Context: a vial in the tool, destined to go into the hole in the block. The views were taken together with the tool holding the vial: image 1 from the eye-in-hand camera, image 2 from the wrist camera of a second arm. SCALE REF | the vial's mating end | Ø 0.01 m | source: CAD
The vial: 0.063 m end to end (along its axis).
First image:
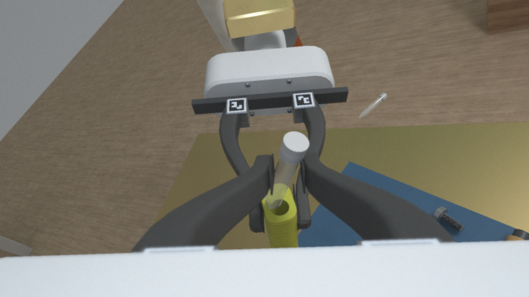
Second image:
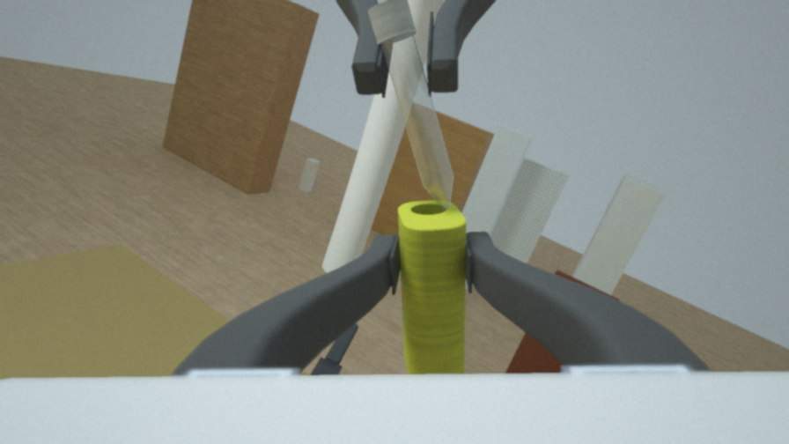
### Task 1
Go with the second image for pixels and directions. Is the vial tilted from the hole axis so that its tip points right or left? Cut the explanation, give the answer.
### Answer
right

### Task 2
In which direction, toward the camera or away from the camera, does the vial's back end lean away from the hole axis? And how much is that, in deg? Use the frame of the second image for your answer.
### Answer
away, 5 degrees

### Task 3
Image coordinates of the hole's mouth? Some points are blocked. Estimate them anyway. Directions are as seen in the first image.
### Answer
(279, 207)

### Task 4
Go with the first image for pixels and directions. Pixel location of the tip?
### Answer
(270, 207)

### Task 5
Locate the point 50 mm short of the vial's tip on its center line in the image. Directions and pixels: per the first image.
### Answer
(289, 158)

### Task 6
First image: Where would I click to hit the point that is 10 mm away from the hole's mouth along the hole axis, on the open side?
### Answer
(278, 197)

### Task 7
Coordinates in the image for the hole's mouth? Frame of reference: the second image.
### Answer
(428, 209)

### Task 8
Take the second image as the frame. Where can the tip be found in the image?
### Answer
(445, 207)

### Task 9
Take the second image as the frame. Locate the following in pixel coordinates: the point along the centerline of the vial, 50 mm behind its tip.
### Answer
(400, 49)

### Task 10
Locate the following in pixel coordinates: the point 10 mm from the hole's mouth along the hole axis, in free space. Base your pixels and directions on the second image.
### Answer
(427, 179)

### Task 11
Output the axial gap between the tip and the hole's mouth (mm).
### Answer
0 mm

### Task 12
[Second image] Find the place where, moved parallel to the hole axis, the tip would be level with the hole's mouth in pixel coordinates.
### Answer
(445, 209)

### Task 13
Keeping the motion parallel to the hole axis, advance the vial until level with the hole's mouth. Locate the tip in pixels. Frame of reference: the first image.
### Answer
(270, 207)
